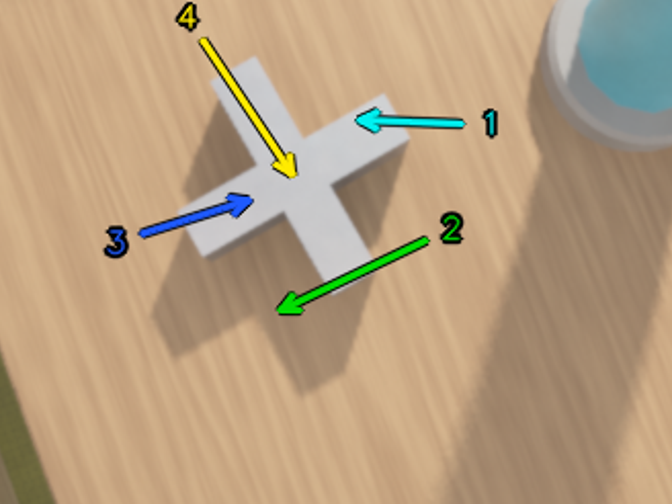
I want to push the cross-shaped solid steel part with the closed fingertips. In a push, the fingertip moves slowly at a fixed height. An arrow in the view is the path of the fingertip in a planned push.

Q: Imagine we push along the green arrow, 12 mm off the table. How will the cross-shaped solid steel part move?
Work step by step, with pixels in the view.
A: The push goes from (425, 240) to (281, 310).
In the view, it goes mostly left.
The center of mass is at (295, 180).
The push's line passes below the center of mass.
Pushing left, below the center of mass, turns it clockwise.
Answer: It slides, and turns clockwise by about 40° (seen from above).
